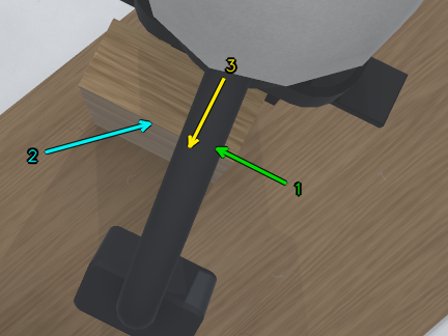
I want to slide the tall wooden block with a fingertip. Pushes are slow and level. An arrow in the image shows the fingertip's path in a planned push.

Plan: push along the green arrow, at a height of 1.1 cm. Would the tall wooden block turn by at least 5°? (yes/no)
no
